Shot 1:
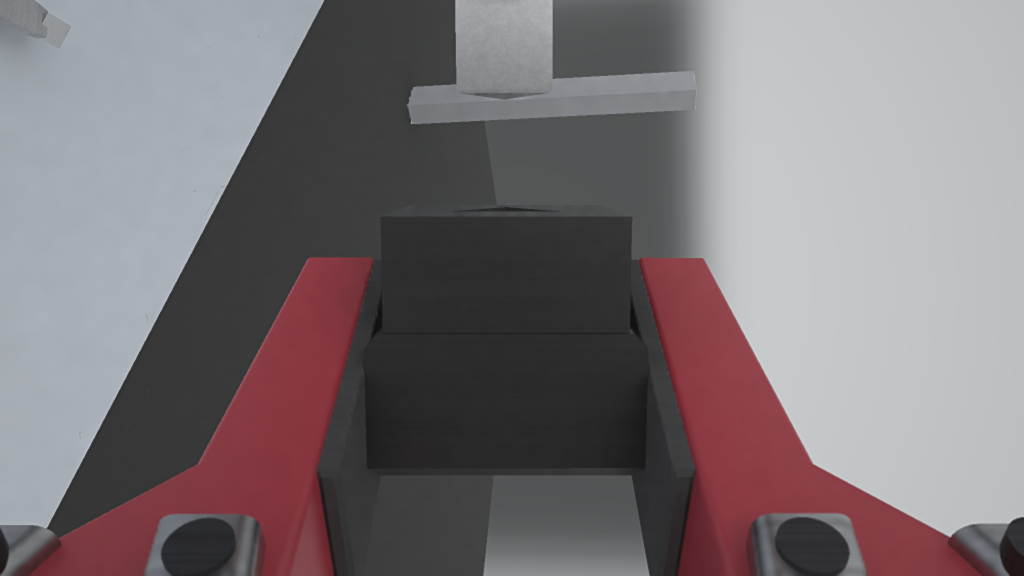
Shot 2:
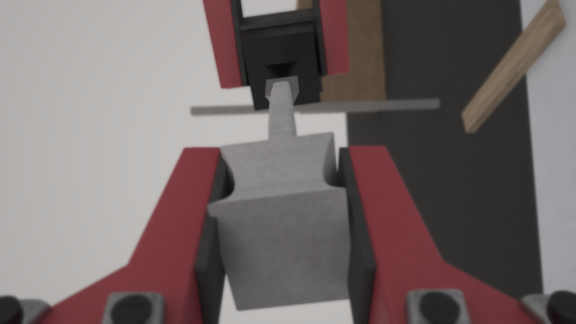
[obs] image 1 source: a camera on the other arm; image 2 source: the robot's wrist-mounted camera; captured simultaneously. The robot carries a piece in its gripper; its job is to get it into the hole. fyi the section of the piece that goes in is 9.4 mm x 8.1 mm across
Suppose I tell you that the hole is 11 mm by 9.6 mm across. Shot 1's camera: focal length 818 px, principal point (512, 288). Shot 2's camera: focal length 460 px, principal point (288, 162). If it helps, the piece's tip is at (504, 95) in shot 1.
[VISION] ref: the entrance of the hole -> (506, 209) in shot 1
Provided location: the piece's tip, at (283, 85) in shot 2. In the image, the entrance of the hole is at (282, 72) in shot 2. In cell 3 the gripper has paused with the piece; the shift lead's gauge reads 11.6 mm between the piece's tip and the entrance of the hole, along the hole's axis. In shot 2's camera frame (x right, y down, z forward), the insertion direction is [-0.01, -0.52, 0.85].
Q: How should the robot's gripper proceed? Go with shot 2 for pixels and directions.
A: It's lined up and straight, so push it straight in.
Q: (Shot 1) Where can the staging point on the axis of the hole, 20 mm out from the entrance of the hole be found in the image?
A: (506, 9)
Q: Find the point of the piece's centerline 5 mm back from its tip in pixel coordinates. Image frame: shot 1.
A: (504, 44)
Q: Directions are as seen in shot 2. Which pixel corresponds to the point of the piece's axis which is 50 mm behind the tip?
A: (284, 177)
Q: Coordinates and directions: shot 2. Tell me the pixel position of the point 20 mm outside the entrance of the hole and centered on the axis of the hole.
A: (282, 97)
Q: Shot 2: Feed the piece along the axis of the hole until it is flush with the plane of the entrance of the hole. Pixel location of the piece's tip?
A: (283, 72)
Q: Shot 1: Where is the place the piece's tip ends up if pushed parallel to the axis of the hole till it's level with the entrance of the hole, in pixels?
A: (504, 209)
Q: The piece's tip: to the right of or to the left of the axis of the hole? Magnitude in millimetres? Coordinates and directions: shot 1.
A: left, 0.2 mm
